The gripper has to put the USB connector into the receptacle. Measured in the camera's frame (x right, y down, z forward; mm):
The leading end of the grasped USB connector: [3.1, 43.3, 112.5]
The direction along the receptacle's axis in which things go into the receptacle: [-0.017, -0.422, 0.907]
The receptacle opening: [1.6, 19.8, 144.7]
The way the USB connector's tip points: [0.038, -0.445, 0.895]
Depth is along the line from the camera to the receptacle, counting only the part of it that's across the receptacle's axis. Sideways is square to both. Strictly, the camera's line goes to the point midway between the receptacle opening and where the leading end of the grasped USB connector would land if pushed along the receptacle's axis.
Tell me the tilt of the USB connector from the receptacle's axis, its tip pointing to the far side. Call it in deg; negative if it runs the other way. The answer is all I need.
-1
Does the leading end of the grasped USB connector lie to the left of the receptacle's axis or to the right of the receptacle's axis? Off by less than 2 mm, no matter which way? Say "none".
none
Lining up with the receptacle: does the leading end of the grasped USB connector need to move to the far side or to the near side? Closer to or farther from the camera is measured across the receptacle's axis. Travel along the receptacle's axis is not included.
Near side
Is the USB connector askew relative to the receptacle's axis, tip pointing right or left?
Right
